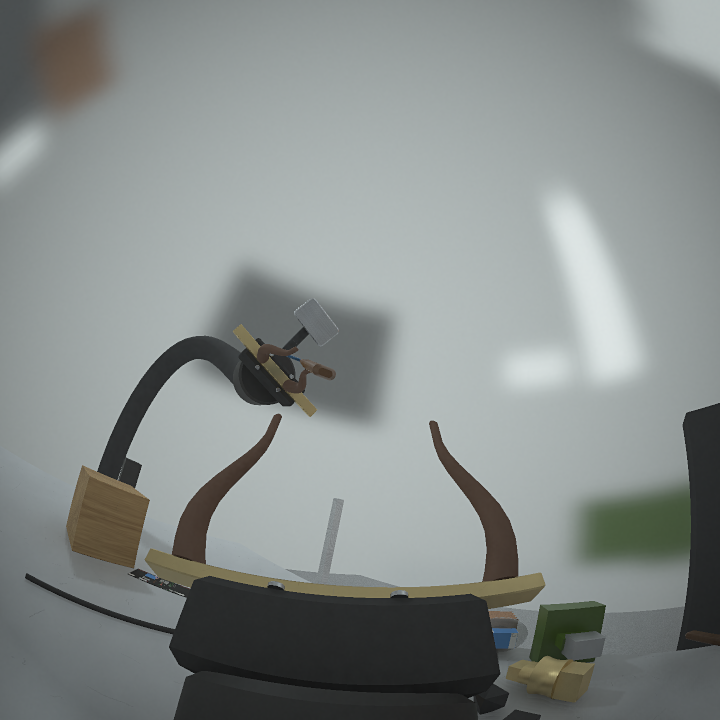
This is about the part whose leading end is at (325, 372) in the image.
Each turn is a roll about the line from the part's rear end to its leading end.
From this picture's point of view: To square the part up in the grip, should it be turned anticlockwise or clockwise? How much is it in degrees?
27 degrees clockwise
